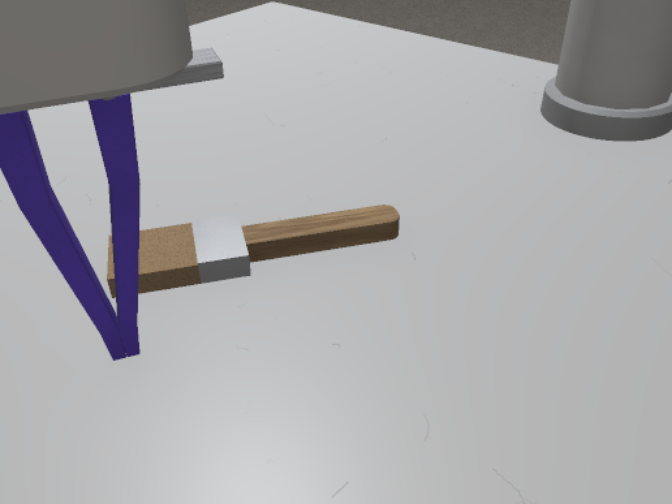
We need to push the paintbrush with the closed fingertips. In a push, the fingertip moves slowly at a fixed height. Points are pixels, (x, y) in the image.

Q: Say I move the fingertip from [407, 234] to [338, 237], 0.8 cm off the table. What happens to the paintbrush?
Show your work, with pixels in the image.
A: In the image, it goes mostly left.
The center of mass is at [235, 245].
The push's line passes through the center of mass.
Pushing left, through the center of mass, slides it with almost no turn.
Answer: It slides along with almost no turn.
